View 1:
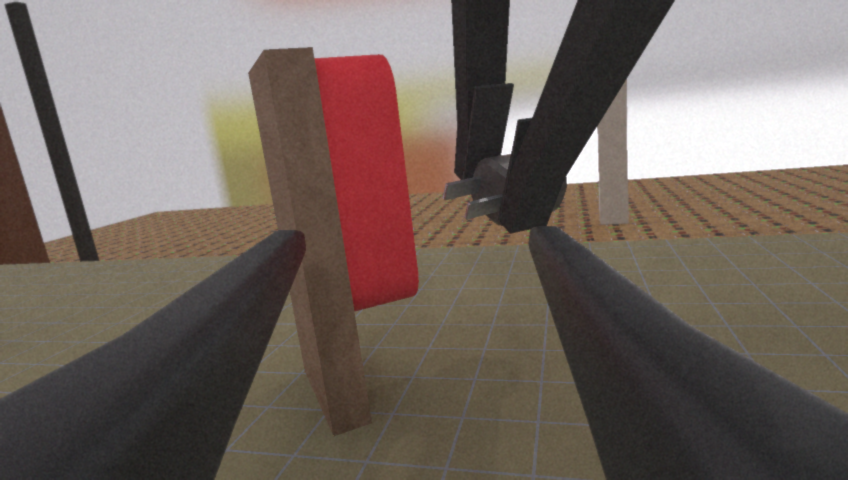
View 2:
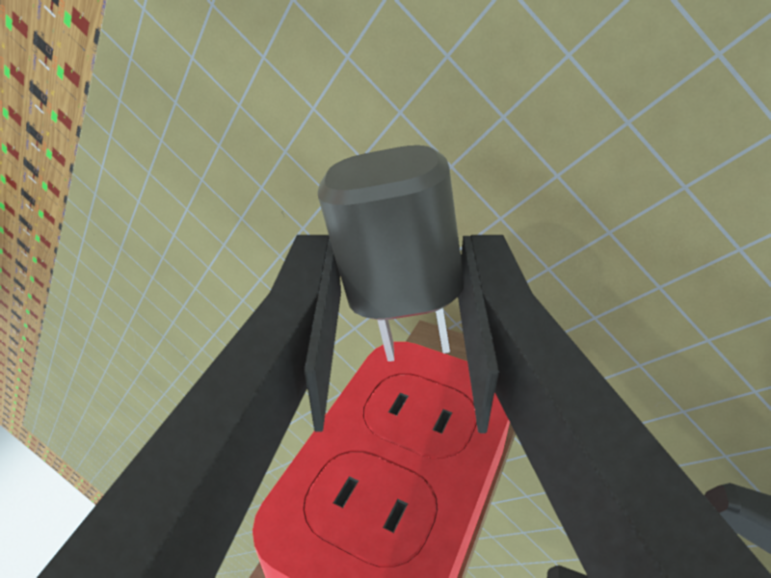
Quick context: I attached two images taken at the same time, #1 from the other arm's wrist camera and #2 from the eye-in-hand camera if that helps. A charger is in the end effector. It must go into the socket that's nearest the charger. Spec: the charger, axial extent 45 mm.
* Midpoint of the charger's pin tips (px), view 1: (455, 201)
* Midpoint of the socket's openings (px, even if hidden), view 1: (388, 219)
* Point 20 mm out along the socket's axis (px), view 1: (443, 209)
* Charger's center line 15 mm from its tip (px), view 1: (487, 193)
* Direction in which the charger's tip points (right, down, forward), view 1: [-0.81, 0.23, -0.54]
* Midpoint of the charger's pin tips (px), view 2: (418, 349)
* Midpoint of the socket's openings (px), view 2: (420, 412)
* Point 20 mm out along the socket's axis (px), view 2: (423, 359)
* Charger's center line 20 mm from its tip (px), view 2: (403, 277)
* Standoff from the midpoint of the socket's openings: 25.0 mm
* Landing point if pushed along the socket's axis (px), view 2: (415, 416)
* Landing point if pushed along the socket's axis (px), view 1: (387, 214)
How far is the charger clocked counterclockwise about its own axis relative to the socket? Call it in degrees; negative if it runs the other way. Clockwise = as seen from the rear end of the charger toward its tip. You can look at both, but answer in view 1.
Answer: 28
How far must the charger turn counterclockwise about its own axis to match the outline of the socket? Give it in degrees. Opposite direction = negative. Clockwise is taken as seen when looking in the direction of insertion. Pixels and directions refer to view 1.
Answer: -28
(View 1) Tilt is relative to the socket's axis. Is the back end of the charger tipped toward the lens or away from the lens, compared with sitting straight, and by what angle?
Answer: Away from the lens, 11°
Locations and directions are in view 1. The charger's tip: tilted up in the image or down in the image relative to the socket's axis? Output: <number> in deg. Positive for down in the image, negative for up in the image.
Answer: 2
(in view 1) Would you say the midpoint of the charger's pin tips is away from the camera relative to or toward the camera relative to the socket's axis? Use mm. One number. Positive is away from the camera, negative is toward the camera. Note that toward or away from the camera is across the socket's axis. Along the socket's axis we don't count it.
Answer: 0.3
